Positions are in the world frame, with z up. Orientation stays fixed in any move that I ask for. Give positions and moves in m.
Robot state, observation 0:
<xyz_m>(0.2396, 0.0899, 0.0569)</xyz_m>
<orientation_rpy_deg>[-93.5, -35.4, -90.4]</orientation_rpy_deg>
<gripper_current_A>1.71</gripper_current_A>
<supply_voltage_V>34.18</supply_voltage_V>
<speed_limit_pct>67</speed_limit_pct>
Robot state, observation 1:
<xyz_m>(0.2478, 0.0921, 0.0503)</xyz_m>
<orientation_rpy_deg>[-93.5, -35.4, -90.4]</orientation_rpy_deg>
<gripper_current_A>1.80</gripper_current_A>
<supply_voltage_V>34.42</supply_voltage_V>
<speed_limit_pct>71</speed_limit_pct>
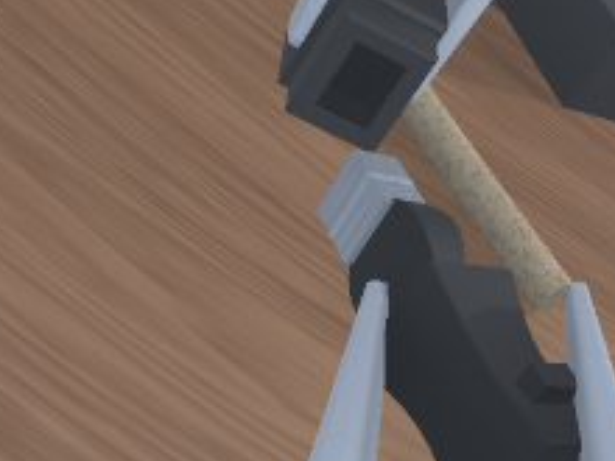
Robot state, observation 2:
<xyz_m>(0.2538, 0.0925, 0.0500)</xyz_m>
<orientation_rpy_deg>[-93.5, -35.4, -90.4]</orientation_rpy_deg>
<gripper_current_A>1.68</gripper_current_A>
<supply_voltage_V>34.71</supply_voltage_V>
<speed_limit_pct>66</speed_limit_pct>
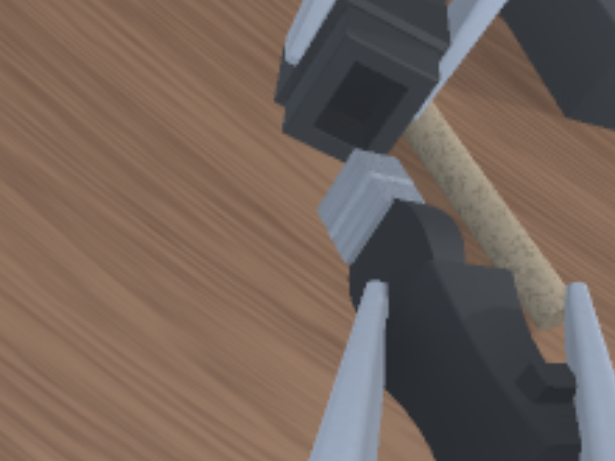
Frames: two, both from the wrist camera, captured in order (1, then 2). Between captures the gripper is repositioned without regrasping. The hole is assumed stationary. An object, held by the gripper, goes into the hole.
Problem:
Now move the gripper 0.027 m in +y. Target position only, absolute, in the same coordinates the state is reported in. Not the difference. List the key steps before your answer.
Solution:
Now at (0.2538, 0.0925, 0.0500)
Move by (0.0000, 0.0270, 0.0000)
x: 0.2538 + 0.0000 = 0.2538
y: 0.0925 + 0.0270 = 0.1195
z: 0.0500 + 0.0000 = 0.0500
Final answer: (0.2538, 0.1195, 0.0500)

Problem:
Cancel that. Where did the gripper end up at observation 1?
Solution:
(0.2478, 0.0921, 0.0503)

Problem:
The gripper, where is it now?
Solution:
(0.2538, 0.0925, 0.0500)
